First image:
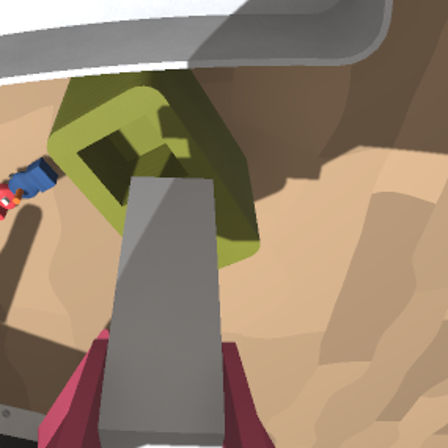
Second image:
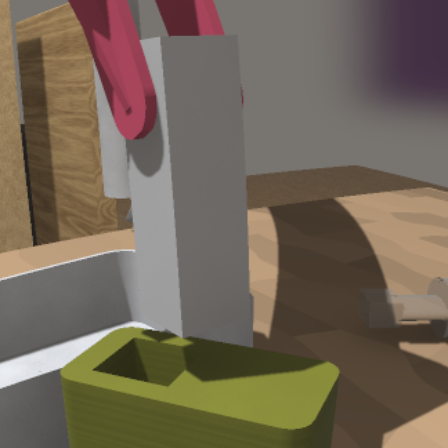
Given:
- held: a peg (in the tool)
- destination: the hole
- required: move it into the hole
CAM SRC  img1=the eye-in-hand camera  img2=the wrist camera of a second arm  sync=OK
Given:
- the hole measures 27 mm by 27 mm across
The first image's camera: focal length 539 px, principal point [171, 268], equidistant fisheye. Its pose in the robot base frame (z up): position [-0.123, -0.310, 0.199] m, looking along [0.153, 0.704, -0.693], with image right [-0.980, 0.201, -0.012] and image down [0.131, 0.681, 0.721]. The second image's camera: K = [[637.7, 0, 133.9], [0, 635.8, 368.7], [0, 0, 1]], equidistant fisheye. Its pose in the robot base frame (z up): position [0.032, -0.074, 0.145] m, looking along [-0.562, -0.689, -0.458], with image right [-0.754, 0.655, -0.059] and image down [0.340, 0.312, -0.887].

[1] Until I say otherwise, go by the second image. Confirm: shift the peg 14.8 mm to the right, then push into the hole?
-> No. That move goes the wrong way. Turn the peg 32° anticlockwise, as seen from its tail end. Move the peg 14.8 mm to the left. Then push it straight in.
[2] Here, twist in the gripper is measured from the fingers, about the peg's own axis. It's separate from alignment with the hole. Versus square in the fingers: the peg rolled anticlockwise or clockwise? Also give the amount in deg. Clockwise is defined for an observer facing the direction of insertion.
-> 0°
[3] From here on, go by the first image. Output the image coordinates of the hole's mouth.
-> [132, 163]
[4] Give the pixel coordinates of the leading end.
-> [171, 209]
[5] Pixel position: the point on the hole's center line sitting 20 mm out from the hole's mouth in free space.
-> [128, 201]
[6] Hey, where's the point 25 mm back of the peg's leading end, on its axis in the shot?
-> [169, 264]
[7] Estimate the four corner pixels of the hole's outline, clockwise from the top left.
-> [75, 152], [145, 114], [189, 175], [122, 206]
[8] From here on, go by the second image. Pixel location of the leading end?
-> [194, 316]
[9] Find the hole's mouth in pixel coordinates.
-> [149, 360]
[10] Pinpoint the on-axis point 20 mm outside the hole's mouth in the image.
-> [146, 302]
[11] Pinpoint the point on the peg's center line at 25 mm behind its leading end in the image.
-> [190, 238]
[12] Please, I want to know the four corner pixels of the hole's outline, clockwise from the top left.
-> [91, 370], [134, 337], [205, 350], [167, 386]
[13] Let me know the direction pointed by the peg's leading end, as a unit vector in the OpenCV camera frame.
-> [0.09, 0.90, 0.44]
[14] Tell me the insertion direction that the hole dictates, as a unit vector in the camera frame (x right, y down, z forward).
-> [0.06, 0.89, 0.46]
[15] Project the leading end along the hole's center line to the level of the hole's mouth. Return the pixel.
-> [195, 358]
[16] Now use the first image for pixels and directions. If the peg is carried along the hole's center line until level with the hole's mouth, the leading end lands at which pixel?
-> [171, 182]
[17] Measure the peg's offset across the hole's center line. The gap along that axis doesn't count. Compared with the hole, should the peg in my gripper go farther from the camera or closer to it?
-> It should go closer to the camera.
